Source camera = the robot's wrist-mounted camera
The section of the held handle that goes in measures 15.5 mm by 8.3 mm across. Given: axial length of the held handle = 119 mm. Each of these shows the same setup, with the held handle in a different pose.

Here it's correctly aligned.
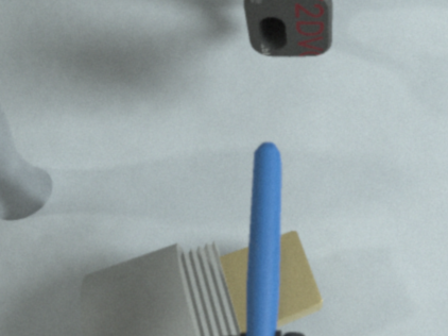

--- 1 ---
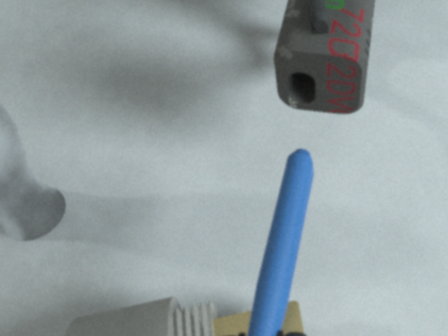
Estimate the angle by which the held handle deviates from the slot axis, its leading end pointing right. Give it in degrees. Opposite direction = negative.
1.7
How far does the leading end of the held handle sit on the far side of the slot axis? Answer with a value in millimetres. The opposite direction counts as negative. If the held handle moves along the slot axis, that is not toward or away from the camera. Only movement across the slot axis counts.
1.7
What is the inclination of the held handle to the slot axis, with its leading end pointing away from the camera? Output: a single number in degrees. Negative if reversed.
2.2

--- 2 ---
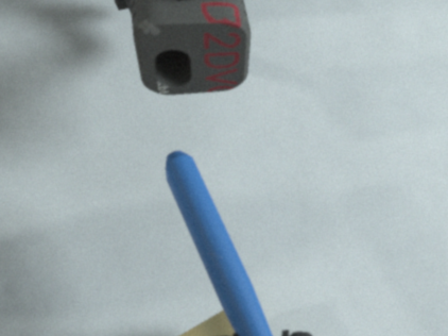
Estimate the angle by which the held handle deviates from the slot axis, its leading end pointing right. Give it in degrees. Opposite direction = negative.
-14.5
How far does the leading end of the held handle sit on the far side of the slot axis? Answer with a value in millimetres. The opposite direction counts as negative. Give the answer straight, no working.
15.6
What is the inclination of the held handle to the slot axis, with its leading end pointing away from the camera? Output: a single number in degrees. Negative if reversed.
-1.0

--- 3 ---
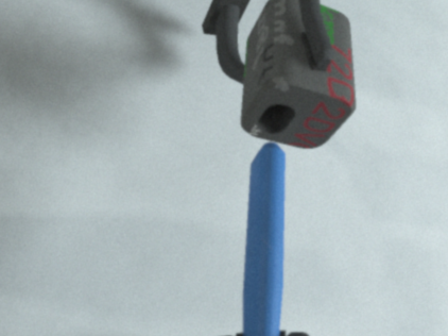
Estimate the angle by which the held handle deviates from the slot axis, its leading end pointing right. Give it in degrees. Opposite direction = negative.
0.0
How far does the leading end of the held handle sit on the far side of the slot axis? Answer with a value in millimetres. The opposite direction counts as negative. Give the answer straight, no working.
4.4
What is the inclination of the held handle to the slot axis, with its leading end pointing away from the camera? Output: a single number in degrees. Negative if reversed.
0.0

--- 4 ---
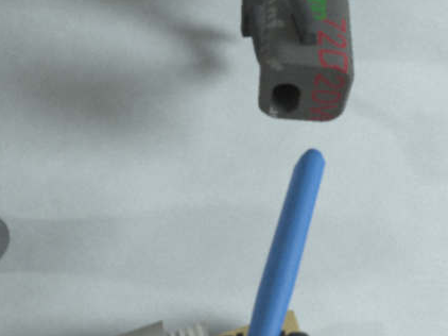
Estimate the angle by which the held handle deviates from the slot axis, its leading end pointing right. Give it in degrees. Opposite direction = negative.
13.7
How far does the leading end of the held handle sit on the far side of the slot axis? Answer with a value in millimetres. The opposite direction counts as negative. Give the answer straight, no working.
-1.9
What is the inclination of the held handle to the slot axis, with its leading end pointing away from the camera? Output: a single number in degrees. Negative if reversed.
1.3

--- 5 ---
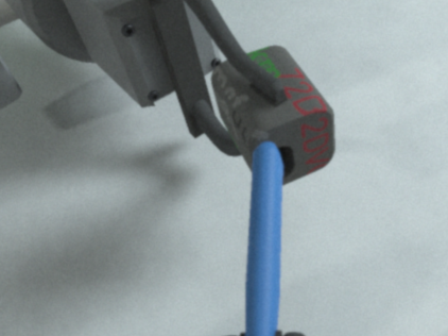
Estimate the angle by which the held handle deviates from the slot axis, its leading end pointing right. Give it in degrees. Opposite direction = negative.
27.7
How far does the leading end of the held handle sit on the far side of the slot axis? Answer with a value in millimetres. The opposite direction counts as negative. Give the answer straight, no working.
-15.0
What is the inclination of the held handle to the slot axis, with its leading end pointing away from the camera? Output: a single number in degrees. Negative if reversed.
-2.8
